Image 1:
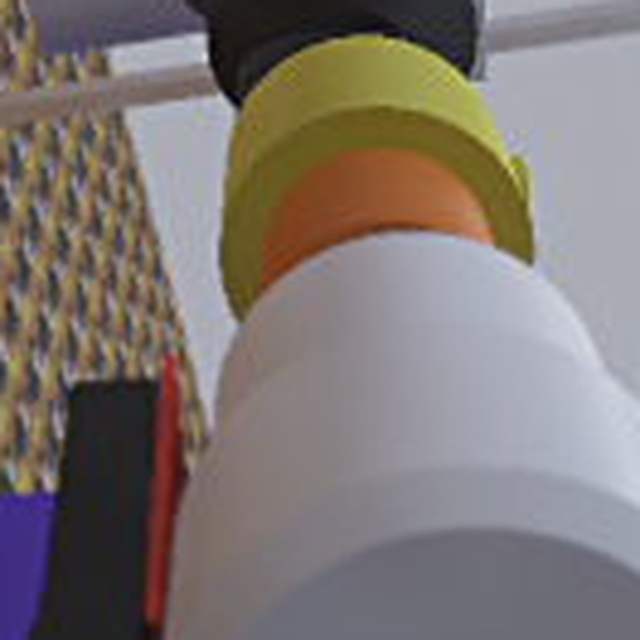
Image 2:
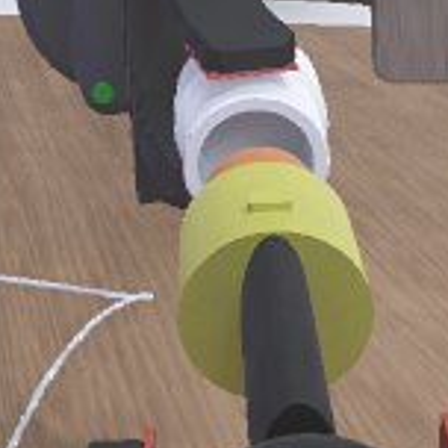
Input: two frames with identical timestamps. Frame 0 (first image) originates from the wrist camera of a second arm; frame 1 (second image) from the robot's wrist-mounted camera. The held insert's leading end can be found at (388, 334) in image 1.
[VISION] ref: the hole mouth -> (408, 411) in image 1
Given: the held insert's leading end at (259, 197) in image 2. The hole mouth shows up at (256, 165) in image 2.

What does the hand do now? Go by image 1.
It's lined up and straight, so guide it straight in.
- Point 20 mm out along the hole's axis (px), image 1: (385, 281)
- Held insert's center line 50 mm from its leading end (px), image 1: (353, 112)
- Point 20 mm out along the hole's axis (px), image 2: (263, 222)
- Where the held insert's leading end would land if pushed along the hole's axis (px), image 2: (256, 167)
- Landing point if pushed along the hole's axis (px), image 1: (401, 411)
